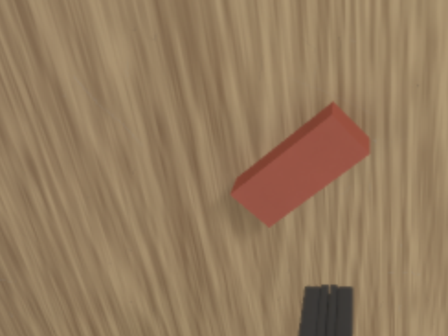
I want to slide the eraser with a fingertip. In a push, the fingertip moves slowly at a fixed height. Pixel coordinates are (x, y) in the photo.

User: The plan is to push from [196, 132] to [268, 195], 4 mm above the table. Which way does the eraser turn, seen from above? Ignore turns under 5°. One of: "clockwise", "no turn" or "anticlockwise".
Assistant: anticlockwise
